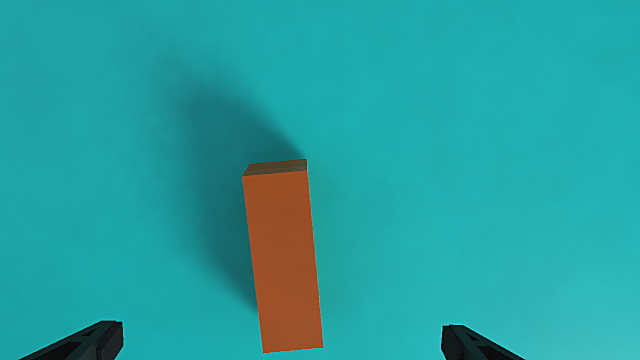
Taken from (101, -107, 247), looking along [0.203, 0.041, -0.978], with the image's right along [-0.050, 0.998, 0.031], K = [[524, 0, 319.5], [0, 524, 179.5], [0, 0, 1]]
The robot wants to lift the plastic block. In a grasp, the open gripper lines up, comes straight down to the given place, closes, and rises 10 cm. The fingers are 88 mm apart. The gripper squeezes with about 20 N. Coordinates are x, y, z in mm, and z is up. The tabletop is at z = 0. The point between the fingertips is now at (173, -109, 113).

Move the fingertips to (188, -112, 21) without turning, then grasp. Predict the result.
It's held firmly, and lifts cleanly.
